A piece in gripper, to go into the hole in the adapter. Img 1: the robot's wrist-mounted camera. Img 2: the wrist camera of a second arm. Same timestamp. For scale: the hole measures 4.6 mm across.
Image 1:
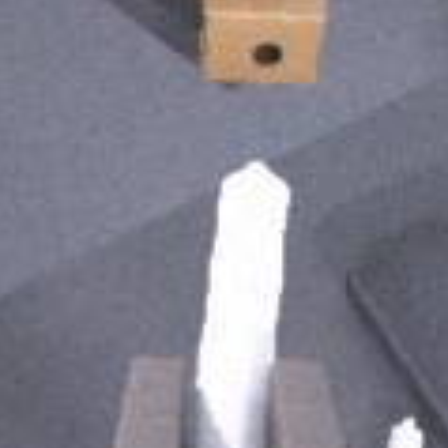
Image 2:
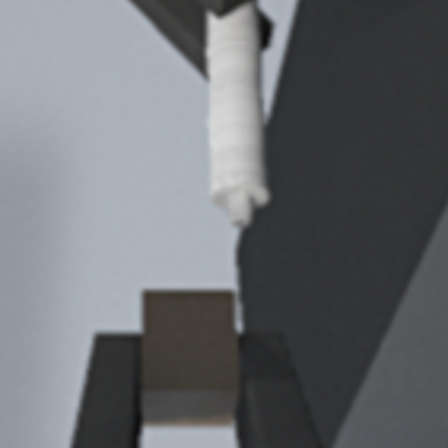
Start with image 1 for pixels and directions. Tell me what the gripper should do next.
Swing the piece's back end 5° to the right, pivoting on its tip. Move the piece 2 mm to the right and 8 mm toward the viewer. Then guide it straight in.
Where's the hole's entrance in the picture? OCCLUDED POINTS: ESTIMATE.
(267, 54)
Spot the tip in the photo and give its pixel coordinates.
(257, 169)
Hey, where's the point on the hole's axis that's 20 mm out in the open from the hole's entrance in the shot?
(269, 154)
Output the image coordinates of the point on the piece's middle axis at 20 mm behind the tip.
(245, 279)
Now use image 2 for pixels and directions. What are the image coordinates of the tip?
(240, 223)
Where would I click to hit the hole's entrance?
(191, 313)
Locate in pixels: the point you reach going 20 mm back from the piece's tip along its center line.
(236, 117)
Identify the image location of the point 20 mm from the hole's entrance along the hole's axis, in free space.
(189, 203)
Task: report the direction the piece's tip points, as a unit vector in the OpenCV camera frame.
[0.00, 0.93, -0.36]
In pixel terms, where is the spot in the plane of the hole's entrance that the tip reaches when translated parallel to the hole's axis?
(244, 311)
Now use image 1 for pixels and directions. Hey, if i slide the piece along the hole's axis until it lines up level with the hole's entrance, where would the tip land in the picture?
(256, 93)
